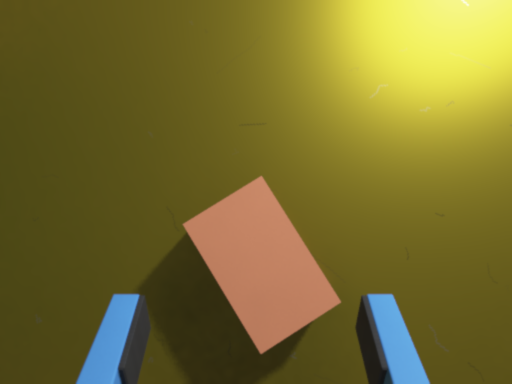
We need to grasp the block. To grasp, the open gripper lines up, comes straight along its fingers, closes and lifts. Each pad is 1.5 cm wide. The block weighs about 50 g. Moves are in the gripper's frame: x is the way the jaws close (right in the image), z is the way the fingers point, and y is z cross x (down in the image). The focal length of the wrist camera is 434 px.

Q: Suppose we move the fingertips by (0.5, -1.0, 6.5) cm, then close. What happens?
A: It slips out of the fingers as they lift.

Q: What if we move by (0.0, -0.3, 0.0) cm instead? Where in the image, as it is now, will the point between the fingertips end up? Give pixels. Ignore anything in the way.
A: (253, 304)

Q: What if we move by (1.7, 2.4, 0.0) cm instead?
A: (301, 360)

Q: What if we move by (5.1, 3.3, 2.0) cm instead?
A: (384, 329)

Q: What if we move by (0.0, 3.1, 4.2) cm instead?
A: (253, 284)

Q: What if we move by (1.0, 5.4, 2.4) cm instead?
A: (277, 355)
